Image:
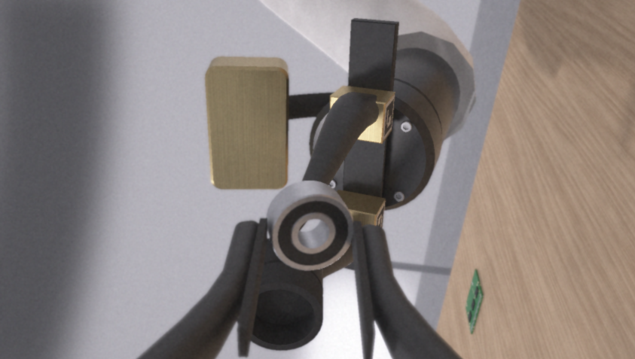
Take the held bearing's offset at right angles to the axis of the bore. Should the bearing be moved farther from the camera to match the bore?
Yes
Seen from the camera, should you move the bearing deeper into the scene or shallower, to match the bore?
Deeper
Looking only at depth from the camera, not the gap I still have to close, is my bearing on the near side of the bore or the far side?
It's on the near side.
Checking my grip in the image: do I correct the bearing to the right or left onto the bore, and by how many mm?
Left, 4 mm
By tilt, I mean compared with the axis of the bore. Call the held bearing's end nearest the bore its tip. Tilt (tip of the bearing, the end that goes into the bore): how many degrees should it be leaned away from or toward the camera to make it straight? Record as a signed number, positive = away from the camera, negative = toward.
-5.2°
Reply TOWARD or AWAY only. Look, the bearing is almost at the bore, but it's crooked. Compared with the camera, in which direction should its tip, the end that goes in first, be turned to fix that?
TOWARD
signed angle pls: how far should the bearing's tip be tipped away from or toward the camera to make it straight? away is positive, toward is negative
-5.2°
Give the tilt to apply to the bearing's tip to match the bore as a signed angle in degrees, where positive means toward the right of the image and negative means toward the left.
+13.2°
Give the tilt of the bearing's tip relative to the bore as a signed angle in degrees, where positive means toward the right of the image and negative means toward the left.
-13.2°
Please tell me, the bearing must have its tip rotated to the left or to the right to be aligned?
To the right.
